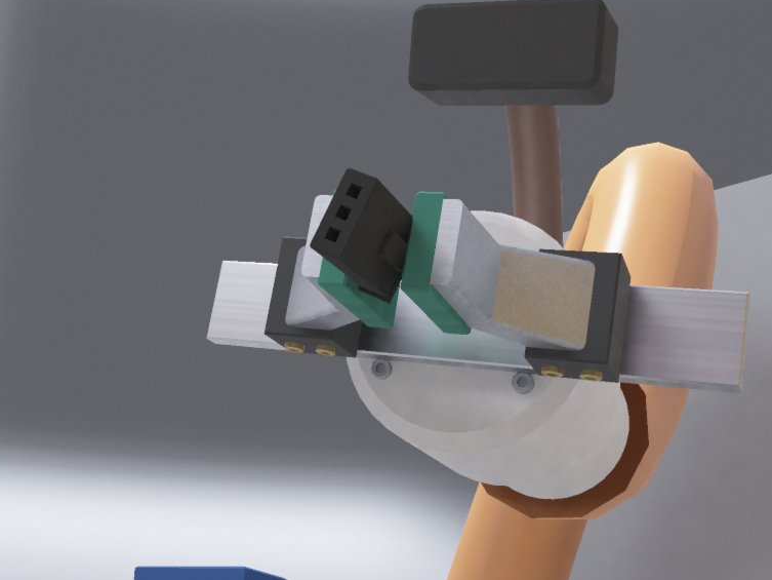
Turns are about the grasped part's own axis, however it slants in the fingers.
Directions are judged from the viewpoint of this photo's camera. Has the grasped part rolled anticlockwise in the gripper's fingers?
No
